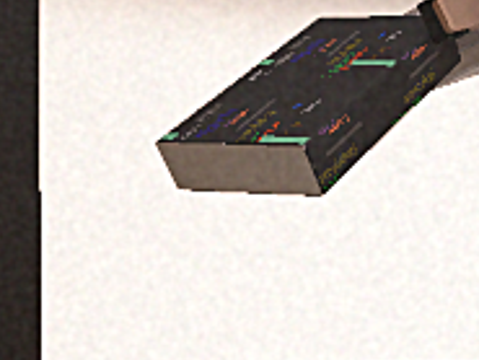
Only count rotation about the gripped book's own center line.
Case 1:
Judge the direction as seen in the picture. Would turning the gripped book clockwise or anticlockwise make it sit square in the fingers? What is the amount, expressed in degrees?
Anticlockwise, 23°

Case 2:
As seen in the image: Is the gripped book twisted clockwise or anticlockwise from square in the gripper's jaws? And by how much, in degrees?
Clockwise, 23°

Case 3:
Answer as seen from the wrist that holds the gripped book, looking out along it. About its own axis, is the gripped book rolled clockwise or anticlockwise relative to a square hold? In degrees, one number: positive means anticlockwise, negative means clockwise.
23

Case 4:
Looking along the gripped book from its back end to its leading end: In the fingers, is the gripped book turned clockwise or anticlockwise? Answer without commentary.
Anticlockwise
